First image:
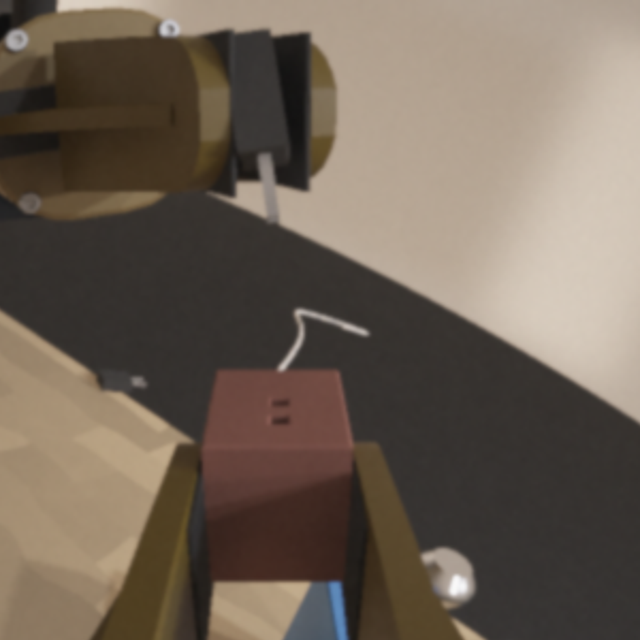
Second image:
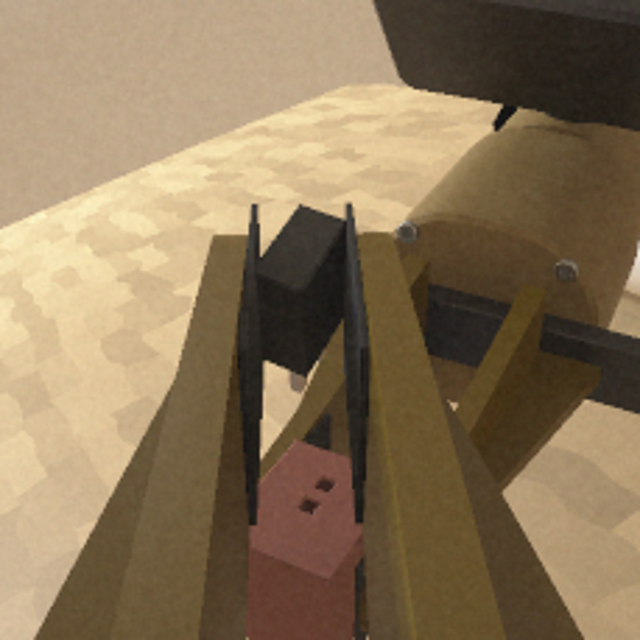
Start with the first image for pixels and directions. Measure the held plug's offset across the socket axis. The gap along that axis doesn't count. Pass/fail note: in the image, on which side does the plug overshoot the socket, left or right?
Left
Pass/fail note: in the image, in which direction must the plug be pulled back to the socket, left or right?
Right
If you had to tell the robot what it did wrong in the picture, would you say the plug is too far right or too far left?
I'd say it's too far left.
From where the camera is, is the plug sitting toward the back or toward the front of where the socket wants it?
back
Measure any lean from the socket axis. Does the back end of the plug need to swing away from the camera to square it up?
No
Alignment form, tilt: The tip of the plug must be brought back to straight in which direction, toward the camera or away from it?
The tip must be brought back 18° away from the camera.
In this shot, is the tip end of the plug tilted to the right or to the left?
It's tilted to the right.
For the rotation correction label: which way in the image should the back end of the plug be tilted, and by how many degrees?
Right, 8°
